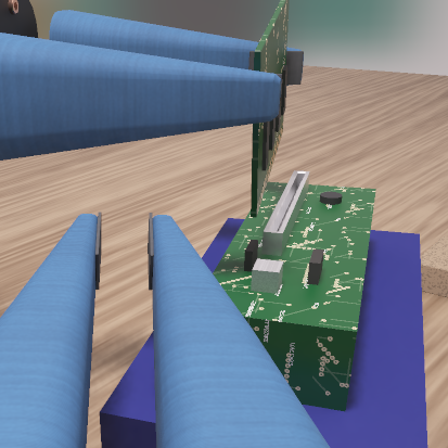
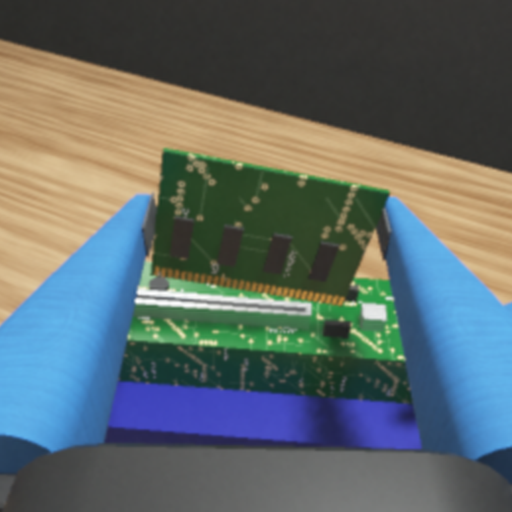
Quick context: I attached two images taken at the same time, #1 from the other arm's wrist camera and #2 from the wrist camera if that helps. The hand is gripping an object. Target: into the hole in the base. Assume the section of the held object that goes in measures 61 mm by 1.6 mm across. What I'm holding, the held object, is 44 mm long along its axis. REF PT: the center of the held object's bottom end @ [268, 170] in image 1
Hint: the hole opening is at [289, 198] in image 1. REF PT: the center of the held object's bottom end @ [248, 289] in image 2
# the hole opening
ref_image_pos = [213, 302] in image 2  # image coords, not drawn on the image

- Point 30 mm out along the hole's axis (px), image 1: [297, 103]
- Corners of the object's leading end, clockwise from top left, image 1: [277, 133], [282, 133], [257, 216], [251, 215]
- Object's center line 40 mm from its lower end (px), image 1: [273, 33]
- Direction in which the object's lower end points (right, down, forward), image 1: [0.10, 0.80, 0.59]
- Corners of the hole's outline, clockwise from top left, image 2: [123, 292], [305, 306], [305, 311], [122, 297]
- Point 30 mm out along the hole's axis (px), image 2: [213, 230]
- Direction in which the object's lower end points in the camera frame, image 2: [-0.20, 0.71, 0.67]
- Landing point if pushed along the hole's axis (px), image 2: [246, 316]
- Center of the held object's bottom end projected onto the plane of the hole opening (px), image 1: [266, 207]
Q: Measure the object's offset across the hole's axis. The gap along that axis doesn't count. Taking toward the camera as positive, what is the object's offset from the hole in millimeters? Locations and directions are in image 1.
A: 10.7 mm
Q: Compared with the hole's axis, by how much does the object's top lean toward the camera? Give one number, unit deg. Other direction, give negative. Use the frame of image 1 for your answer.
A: 8.8
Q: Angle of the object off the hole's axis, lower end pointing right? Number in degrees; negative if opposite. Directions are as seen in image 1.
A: 1.4
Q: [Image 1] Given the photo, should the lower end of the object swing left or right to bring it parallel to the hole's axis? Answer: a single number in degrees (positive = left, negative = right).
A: 1.4
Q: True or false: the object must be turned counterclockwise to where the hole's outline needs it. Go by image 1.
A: False
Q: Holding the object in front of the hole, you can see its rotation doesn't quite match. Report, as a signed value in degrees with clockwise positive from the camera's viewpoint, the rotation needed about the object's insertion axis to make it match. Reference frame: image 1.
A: +2.5 degrees
